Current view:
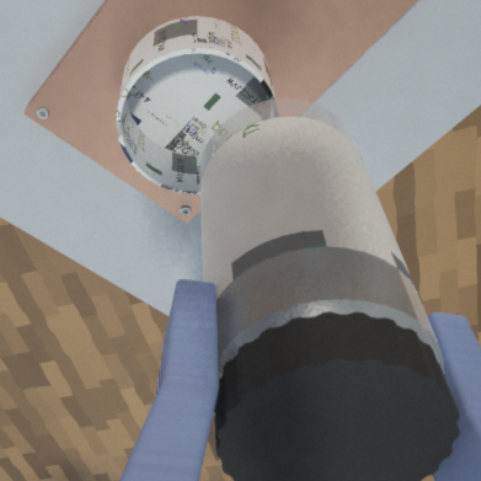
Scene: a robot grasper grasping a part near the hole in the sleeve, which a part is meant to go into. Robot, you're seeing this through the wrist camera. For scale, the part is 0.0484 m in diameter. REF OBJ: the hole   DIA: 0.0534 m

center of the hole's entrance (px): [197, 127]
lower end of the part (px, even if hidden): [277, 169]
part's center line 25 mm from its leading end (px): [287, 214]
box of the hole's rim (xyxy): [120, 53, 273, 191]
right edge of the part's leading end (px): [350, 161]
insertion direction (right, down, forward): [0.00, -0.65, 0.76]

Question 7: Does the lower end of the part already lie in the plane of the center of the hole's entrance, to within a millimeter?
no
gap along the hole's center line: 32.5 mm
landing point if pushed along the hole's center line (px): [268, 118]
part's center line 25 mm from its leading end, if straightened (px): [286, 217]

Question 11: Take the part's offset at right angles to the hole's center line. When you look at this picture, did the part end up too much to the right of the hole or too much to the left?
right

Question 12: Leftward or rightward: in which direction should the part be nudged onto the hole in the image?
Leftward

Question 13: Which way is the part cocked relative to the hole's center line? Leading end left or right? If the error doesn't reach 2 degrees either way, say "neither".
neither

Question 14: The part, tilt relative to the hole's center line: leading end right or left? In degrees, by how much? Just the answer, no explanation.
1 degree left

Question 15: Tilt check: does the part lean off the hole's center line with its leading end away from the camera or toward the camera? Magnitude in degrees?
2 degrees away

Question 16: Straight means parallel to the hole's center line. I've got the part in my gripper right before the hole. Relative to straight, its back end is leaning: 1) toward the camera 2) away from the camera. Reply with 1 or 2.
1

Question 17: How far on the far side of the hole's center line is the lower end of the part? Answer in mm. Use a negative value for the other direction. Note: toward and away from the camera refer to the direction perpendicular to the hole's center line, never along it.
-0.2
